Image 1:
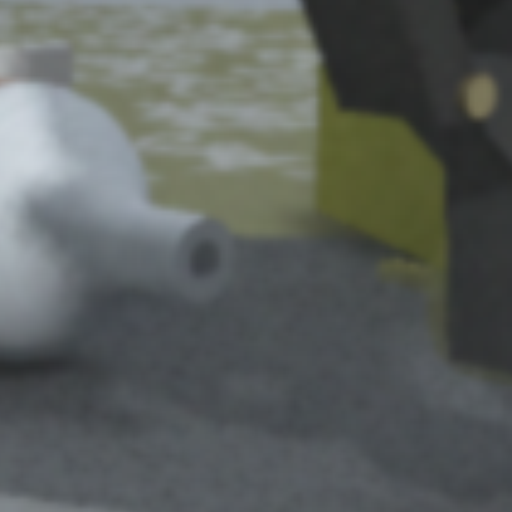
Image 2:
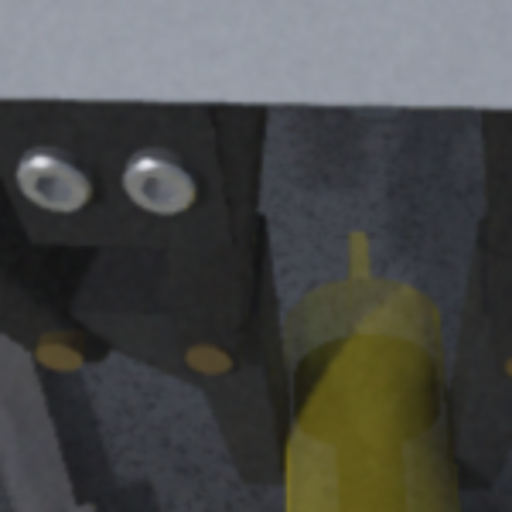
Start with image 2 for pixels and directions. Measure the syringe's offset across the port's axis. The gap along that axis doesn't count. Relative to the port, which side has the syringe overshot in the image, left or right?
Left
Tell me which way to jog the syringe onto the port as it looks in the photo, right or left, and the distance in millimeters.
Right, 2.8 millimeters
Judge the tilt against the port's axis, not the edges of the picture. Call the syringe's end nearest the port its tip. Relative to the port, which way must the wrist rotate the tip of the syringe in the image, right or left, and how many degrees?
Right, 3 degrees
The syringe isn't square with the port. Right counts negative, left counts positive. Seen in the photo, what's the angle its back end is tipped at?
-3°
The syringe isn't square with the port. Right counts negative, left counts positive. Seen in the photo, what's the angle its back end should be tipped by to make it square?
3°
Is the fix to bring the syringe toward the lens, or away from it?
Away from the lens, 4.3 mm.
